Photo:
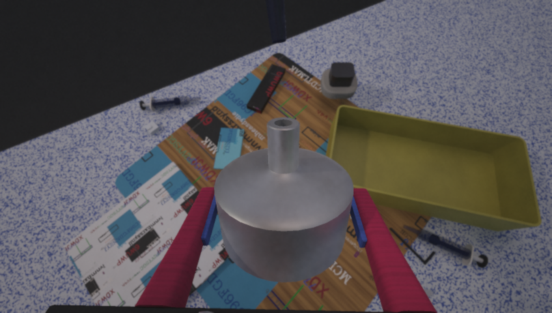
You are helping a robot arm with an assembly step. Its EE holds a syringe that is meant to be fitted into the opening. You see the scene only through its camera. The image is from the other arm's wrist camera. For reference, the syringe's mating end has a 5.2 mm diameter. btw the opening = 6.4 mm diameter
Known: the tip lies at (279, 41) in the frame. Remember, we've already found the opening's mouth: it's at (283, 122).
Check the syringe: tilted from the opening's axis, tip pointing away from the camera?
Yes

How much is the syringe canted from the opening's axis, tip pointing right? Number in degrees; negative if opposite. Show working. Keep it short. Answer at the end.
Tip at (279, 41)
10 mm back along its center line: (275, 0)
If it were straight, that would be at (279, 0)
The difference has a component of 4.0 px left
At about 3.71 px/mm, that's 4.0 / 3.71 = 1.1 mm
Its back end leans asin(1.1 / 10) = 6° that way, so its tip points right
Final answer: +6

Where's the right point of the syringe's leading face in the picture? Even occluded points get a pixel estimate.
(286, 40)

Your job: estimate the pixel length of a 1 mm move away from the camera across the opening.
1.1

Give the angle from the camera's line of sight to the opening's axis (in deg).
68°

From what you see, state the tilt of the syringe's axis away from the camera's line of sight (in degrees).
77°

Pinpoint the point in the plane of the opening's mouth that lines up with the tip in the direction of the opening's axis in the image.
(279, 122)
